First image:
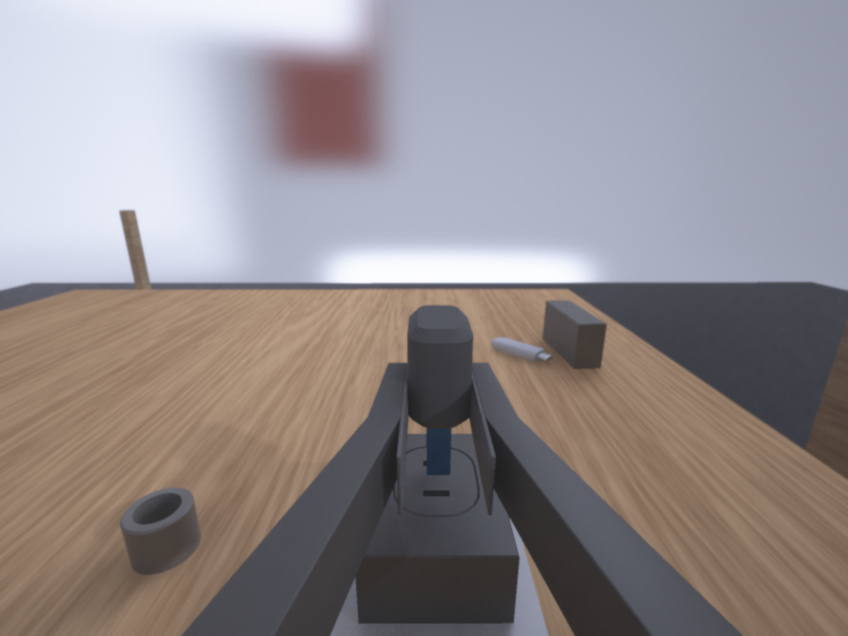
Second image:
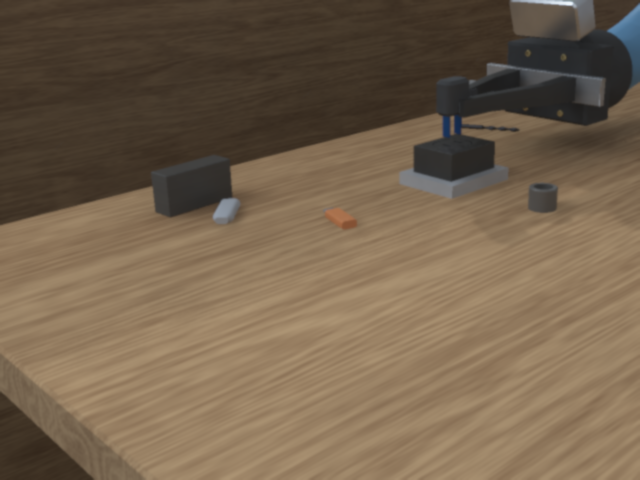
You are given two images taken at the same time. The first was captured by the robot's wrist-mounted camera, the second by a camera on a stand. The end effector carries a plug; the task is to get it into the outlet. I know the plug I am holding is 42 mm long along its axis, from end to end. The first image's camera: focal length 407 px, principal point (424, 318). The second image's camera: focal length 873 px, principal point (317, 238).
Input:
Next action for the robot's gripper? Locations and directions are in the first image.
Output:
It's lined up and straight, so push it straight in.
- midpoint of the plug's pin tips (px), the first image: (437, 459)
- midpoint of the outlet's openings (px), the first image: (435, 477)
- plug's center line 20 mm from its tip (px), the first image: (438, 395)
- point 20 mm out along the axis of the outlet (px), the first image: (436, 415)
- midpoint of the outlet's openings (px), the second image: (452, 143)
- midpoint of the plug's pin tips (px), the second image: (452, 135)
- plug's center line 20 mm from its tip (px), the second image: (452, 109)
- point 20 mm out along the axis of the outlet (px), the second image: (452, 117)
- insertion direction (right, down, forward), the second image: [0.04, 0.93, 0.36]
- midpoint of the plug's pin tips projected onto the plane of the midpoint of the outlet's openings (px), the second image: (451, 143)
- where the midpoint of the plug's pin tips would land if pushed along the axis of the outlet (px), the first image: (437, 477)
